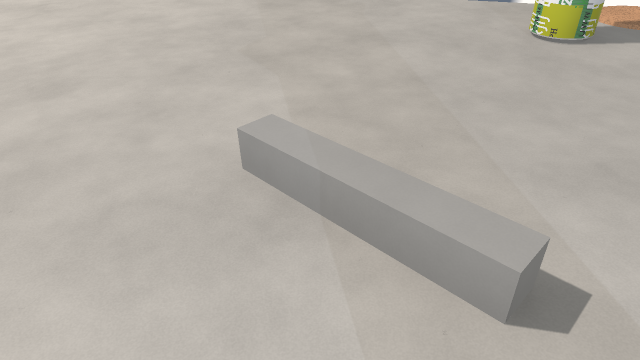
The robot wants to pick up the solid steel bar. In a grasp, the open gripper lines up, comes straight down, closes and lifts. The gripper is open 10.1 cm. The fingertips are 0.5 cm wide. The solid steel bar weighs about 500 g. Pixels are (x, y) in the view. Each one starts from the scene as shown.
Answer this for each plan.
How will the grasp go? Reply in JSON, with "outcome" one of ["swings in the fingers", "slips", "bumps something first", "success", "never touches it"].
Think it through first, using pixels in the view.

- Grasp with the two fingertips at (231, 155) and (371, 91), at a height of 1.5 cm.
Way in: clear.
The fingers overlap it by 0.8 cm from their tips.
Width at the pads: 2.3 cm
Once gripped, the pads press on it about 5° from head-on.
Weight: about 500 g
Center of mass: (361, 195), 6.1 cm horizontally from the middle of where it's gripped
That's more twist than the pads can resist.
Answer: {"outcome": "swings in the fingers"}

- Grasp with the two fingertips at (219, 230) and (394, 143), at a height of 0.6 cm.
Way in: clear.
The fingers overlap it by 1.6 cm from their tips.
Width at the pads: 2.1 cm
Once gripped, the pads press on it head-on.
Weight: about 500 g
Center of mass: (361, 195), 2.5 cm horizontally from the middle of where it's gripped
The pads can hold that.
Answer: {"outcome": "success"}

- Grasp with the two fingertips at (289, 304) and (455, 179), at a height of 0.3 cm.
Way in: clear.
The fingers overlap it by 1.9 cm from their tips.
Width at the pads: 2.1 cm
Once gripped, the pads press on it head-on.
Weight: about 500 g
Center of mass: (361, 195), 1.6 cm horizontally from the middle of where it's gripped
The pads can hold that.
Answer: {"outcome": "success"}
